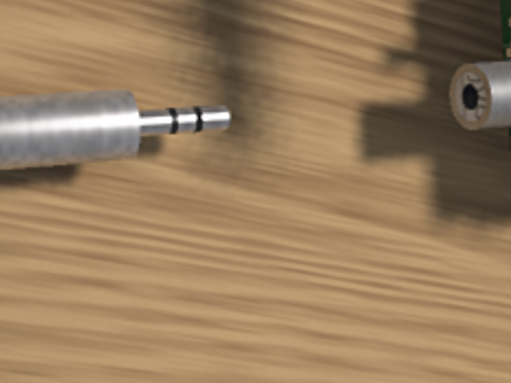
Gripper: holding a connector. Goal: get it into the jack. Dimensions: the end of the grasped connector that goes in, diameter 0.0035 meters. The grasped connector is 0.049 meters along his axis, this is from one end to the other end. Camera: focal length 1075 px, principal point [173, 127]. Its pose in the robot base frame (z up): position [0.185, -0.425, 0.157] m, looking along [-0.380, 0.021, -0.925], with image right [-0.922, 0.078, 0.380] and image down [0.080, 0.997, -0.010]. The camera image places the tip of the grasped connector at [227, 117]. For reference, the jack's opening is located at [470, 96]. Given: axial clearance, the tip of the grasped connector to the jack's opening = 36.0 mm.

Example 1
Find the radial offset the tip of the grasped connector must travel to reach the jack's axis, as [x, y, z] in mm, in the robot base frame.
[0.0, -0.1, 5.7]
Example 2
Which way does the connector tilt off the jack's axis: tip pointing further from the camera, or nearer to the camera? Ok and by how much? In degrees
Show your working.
Tip at [227, 117]
30 mm back along its center line: [8, 132]
If it were straight, that would be at [11, 135]
The difference has a component of 2.8 px further from the camera
At about 1.9 px/mm, that's 2.8 / 1.9 = 1.5 mm
Its back end leans asin(1.5 / 30) = 3° that way, so its tip points nearer to the camera
Final answer: nearer, 3°
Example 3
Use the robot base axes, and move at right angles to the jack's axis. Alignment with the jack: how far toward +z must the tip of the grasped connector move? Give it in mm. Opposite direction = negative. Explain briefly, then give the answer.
Move toward the bottom of the picture ≈ 0.0 mm, along [0.00, 1.00, 0.02]
Move further from the camera ≈ -5.7 mm, along [0.00, 0.02, -1.00]
z: 0.0 × 0.02 + -5.7 × -1.0 = 5.7 mm
Final answer: 5.7
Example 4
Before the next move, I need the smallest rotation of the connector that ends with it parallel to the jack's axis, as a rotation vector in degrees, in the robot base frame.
[0, -3, 1]
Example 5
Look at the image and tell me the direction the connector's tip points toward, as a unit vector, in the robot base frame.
[-1.00, 0.01, 0.05]
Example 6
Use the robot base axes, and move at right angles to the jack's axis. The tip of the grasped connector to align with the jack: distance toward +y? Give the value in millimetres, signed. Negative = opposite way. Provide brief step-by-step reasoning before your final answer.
Move toward the bottom of the picture ≈ 0.0 mm, along [0.00, 1.00, 0.02]
Move further from the camera ≈ -5.7 mm, along [0.00, 0.02, -1.00]
y: 0.0 × 1.0 + -5.7 × 0.02 = -0.1 mm
Final answer: -0.1
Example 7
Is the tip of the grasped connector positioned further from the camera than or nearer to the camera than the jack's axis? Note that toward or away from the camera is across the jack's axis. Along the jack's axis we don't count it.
further
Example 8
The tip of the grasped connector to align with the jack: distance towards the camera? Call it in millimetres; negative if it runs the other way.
5.7
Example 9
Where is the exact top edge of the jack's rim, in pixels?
[469, 83]
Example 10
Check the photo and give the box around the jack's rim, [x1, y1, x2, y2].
[461, 83, 479, 110]
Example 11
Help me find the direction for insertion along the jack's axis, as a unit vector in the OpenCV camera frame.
[0.92, -0.08, 0.38]
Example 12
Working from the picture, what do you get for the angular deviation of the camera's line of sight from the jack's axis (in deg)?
52°
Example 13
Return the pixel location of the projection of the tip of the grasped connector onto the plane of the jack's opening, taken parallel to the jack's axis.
[445, 98]
